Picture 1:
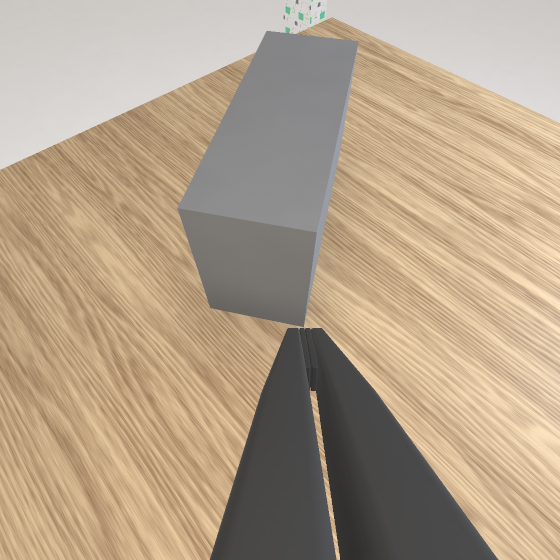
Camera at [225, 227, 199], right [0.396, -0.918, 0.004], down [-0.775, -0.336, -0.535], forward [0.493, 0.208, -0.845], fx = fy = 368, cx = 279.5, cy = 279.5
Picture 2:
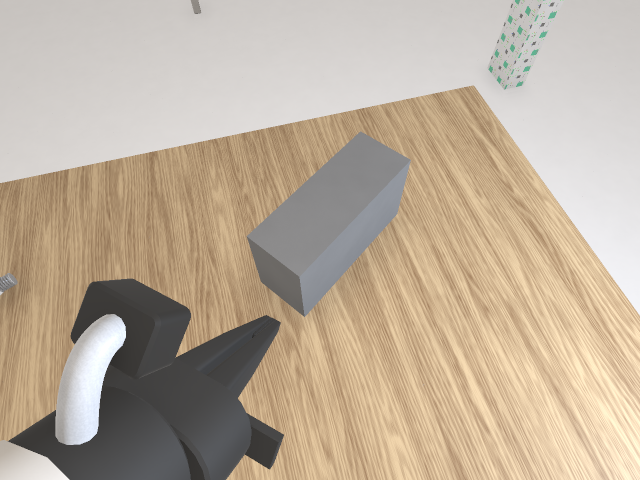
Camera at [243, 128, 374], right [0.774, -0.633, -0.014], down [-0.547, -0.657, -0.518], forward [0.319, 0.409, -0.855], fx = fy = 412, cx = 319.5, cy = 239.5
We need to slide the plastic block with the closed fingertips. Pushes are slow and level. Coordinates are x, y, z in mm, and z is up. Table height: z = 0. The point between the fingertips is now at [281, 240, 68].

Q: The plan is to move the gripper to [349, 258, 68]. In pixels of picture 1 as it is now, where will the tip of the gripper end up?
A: [320, 205]

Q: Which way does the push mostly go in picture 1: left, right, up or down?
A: up

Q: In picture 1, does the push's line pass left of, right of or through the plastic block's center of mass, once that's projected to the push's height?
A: Right of it

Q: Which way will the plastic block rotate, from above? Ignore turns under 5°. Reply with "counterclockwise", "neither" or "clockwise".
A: counterclockwise

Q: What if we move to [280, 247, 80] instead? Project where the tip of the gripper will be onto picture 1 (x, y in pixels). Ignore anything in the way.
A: [286, 320]

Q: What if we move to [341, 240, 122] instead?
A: [378, 122]
